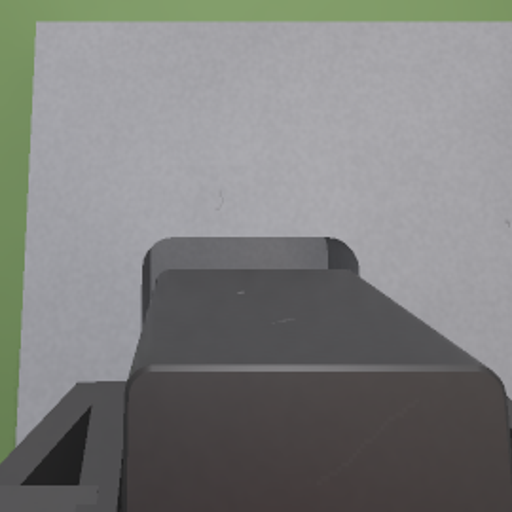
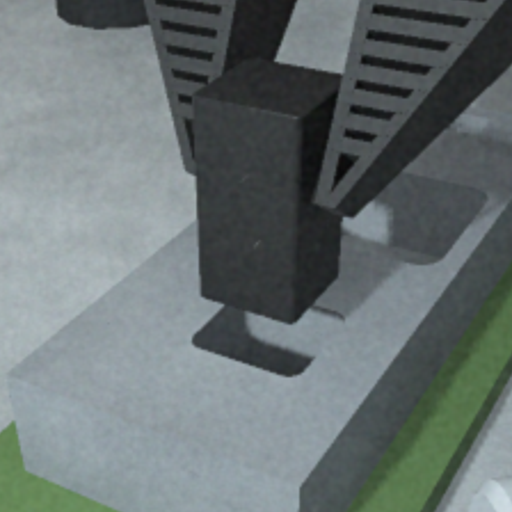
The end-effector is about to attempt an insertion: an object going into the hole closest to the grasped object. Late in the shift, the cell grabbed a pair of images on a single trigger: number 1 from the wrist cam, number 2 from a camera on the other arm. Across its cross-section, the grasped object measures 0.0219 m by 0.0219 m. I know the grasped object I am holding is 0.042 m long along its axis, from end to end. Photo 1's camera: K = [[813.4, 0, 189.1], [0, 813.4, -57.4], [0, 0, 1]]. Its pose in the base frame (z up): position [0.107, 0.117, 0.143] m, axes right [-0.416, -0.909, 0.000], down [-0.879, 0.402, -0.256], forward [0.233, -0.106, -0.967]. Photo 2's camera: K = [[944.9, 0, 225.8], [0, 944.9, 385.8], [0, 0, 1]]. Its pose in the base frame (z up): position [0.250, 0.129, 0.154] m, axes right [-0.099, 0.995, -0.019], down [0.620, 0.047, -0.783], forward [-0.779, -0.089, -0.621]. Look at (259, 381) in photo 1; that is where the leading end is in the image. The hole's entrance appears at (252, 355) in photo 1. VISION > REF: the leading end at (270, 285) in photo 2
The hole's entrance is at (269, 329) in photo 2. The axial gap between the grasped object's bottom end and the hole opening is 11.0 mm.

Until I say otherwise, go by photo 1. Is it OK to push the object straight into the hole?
Yes. It's lined up and straight, so push it straight in.
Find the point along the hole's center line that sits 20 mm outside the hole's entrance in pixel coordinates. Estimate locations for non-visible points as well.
(268, 405)
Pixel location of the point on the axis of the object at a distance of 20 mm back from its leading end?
(279, 447)
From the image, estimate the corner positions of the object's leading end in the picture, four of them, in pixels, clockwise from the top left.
(155, 268), (359, 269), (370, 501), (153, 501)
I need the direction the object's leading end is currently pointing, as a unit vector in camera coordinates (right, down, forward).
[0.00, 0.25, 0.97]
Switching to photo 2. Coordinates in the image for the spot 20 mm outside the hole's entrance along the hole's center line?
(270, 247)
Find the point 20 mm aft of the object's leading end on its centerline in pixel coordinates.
(271, 197)
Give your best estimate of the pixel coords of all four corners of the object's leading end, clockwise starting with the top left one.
(197, 297), (249, 249), (341, 274), (293, 326)
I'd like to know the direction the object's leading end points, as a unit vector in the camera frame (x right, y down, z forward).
[0.02, 0.78, 0.62]
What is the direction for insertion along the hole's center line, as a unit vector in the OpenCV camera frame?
[0.02, 0.78, 0.62]
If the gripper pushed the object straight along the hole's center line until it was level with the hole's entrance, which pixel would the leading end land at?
(269, 329)
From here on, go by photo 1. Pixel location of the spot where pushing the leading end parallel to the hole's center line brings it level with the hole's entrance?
(251, 356)
